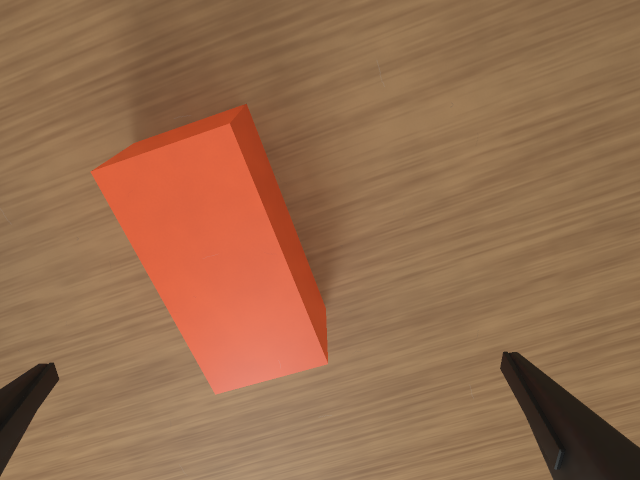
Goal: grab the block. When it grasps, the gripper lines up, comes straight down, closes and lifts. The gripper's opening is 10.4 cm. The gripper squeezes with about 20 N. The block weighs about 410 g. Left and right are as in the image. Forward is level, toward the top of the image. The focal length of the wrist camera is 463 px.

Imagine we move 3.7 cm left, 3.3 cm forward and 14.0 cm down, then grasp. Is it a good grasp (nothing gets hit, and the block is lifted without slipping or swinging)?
No
